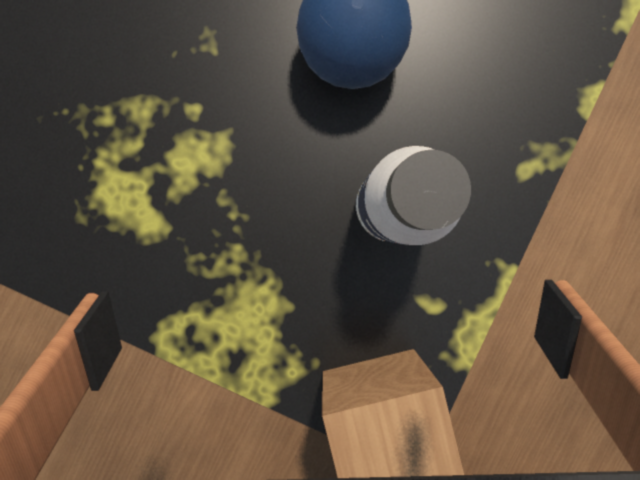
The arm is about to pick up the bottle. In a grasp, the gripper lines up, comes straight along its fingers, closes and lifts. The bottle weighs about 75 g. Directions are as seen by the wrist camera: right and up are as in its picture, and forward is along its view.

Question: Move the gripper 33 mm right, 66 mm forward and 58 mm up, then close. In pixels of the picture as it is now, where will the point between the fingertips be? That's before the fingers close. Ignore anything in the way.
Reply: (415, 128)

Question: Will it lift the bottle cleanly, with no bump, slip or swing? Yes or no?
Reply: No

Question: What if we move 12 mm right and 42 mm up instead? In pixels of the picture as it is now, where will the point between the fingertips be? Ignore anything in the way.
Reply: (376, 131)

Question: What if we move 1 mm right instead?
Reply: (330, 314)

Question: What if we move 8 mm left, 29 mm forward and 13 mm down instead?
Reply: (297, 345)

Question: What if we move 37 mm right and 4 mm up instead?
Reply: (484, 295)
